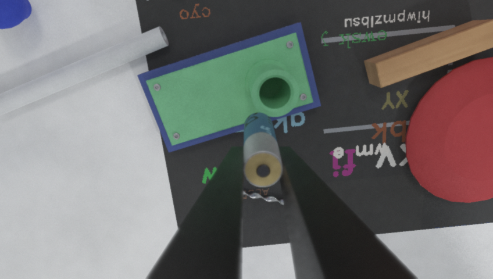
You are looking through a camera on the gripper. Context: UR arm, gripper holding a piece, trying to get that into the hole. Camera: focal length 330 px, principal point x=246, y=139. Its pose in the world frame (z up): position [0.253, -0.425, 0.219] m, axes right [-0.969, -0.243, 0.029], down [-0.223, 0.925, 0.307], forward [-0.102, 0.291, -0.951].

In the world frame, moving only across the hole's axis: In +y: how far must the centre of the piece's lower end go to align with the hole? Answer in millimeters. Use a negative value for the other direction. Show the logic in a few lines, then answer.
Move right ≈ 8.2 mm, along [-0.97, -0.24, 0.00]
Move down in the image ≈ -15.9 mm, along [-0.24, 0.97, 0.00]
y: 8.2 × -0.24 + -15.9 × 0.97 = -17.4 mm
Answer: -17.4
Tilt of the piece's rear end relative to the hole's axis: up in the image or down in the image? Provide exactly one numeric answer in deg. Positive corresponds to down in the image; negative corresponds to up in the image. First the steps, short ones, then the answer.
Leading end at x=258, y=126
50 mm back along its center line: x=263, y=170
If it were straight, that would be at x=267, y=163
The difference has a component of 6.2 px down in the image
At about 2.61 px/mm, that's 6.2 / 2.61 = 2.4 mm
Its rear end leans asin(2.4 / 50) = 3° that way, so its leading end points up in the image
Answer: 3
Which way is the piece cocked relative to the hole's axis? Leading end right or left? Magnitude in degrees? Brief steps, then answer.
Leading end at x=258, y=126
50 mm back along its center line: x=263, y=170
If it were straight, that would be at x=267, y=163
The difference has a component of 4.1 px left
At about 2.81 px/mm, that's 4.1 / 2.81 = 1.5 mm
Its rear end leans asin(1.5 / 50) = 2° that way, so its leading end points right
Answer: 2 deg right
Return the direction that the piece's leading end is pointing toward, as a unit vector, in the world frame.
[-0.02, -0.05, -1.00]
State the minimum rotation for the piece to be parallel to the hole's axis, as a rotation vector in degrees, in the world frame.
[3, -1, 0]
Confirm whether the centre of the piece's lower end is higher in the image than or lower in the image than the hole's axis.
Lower
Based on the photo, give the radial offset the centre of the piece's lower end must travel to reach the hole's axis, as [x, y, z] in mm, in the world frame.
[-4.1, -17.4, 0.0]
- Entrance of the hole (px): x=275, y=93
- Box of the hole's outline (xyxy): [259, 77, 291, 109]
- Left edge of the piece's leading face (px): x=244, y=125
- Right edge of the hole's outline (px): x=291, y=93
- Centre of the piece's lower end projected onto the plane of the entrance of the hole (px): x=258, y=125
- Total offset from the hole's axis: 17.9 mm
